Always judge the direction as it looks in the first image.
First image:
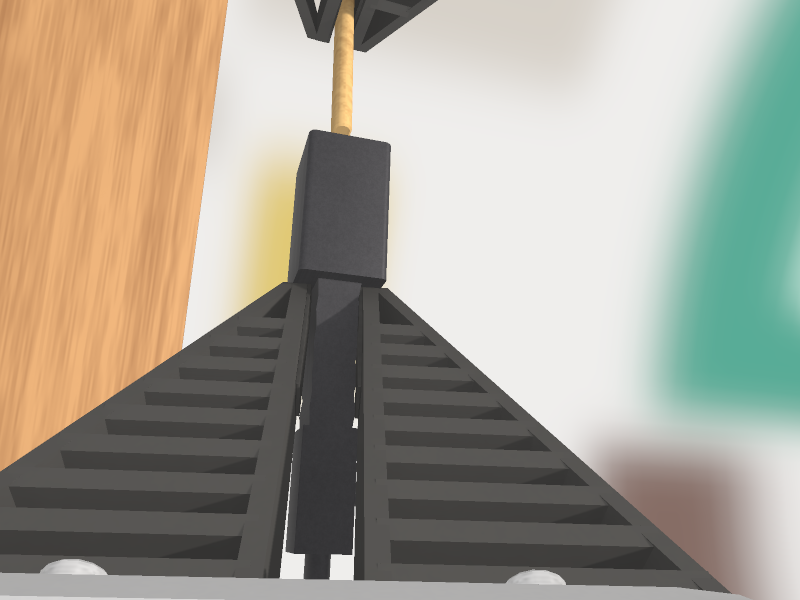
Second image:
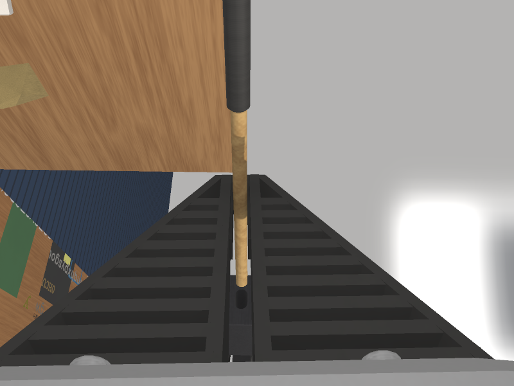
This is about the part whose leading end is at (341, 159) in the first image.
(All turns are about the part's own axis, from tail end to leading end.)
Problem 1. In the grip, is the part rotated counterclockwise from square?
no
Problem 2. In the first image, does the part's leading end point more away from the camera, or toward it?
away
